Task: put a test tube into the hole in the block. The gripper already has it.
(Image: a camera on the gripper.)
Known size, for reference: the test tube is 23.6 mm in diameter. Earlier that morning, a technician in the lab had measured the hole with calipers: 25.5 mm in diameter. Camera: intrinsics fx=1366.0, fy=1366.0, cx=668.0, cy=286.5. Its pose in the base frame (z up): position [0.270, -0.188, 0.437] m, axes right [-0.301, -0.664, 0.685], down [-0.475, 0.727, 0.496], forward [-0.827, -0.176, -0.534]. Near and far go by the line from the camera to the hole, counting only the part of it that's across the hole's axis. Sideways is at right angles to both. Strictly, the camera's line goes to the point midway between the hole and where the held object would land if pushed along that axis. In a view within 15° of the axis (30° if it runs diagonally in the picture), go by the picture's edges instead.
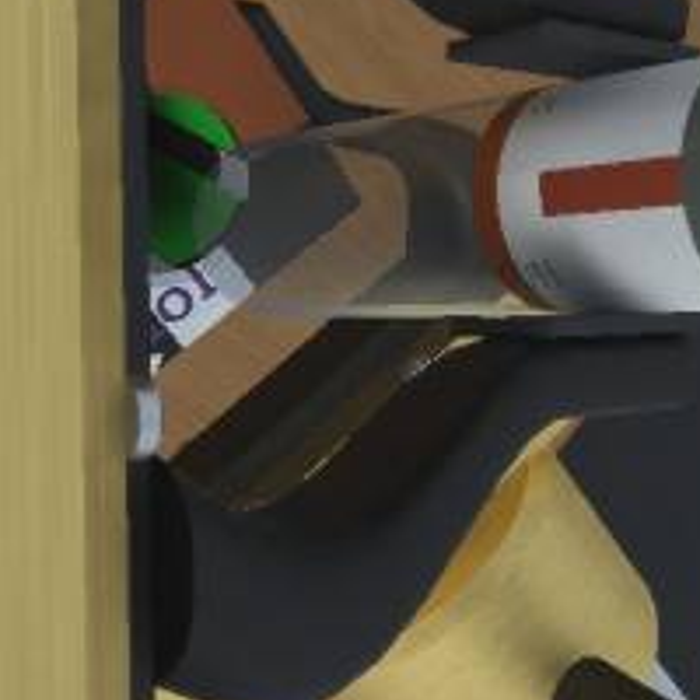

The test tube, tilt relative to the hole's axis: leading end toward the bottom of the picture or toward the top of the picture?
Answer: down
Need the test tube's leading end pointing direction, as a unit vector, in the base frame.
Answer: [-0.35, 0.39, -0.85]
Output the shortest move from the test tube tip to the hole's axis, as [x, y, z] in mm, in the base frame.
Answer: [6.1, 4.2, -1.2]
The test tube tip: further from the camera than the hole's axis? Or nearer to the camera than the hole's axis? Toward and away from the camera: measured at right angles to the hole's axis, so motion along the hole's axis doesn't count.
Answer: further
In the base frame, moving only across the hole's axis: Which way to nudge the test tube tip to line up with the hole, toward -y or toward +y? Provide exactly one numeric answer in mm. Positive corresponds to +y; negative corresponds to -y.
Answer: 4.2
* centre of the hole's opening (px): (164, 188)
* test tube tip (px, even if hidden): (273, 228)
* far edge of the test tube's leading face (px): (336, 265)
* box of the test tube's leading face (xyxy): [199, 147, 342, 309]
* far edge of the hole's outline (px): (237, 232)
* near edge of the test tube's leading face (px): (206, 188)
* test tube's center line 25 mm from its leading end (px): (388, 217)
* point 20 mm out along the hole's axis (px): (224, 226)
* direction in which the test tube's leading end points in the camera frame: [-0.74, 0.02, 0.67]
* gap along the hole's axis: 18.4 mm
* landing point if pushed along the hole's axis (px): (216, 194)
